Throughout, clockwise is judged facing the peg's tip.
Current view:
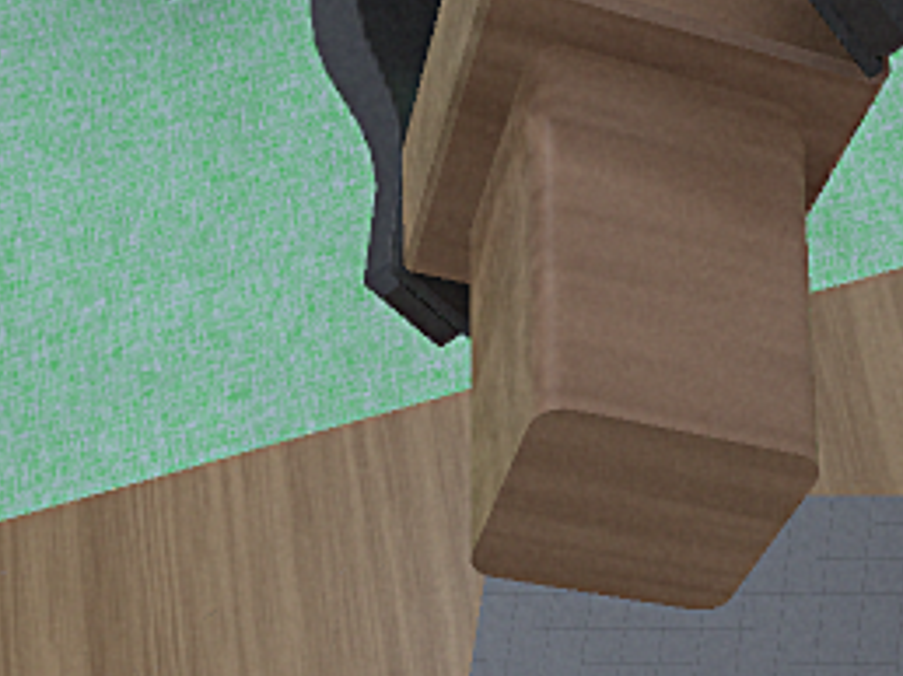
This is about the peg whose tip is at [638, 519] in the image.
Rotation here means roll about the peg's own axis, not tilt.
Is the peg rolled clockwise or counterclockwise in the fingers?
counterclockwise

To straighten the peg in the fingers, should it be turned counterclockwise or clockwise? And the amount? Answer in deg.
clockwise, 31.0°
